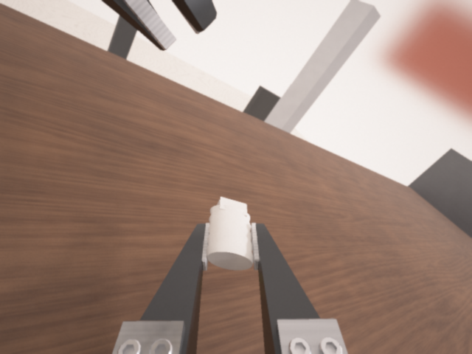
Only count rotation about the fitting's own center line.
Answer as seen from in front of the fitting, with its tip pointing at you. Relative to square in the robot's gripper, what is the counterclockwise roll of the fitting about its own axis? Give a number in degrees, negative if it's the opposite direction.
20
